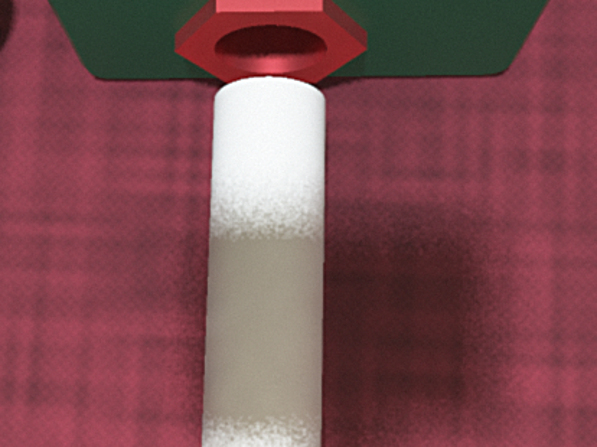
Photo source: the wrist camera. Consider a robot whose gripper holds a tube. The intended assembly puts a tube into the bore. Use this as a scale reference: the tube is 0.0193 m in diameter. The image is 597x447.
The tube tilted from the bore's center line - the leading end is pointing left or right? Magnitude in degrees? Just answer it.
Right, 1.4°
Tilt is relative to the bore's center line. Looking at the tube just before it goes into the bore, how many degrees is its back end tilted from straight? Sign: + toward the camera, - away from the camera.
+3.4°
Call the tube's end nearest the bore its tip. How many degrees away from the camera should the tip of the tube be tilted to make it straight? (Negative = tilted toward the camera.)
-3.4°
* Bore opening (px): [270, 50]
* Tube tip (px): [269, 102]
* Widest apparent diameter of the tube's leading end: 111 px
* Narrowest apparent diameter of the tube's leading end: 47 px
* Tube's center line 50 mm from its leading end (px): [262, 388]
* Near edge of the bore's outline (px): [270, 24]
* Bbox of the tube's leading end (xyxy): [214, 77, 325, 124]
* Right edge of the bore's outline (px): [327, 50]
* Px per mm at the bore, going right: 5.7
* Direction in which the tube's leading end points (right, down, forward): [0.03, -0.98, 0.19]
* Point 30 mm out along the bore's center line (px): [270, 217]
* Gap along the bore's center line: 9 mm
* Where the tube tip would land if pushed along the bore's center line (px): [269, 50]
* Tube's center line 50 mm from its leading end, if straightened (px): [270, 390]
